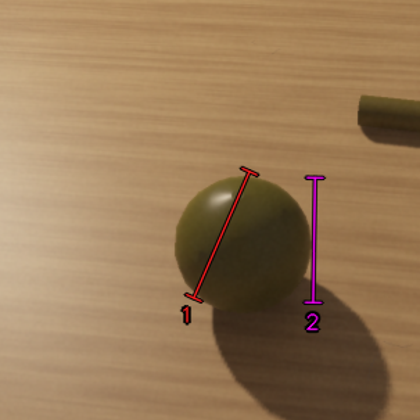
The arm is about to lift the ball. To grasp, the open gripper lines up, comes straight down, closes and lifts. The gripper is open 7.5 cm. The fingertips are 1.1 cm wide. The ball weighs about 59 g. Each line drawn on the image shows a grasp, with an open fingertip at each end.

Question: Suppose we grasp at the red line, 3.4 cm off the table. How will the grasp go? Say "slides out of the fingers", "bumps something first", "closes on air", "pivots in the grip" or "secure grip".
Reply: secure grip
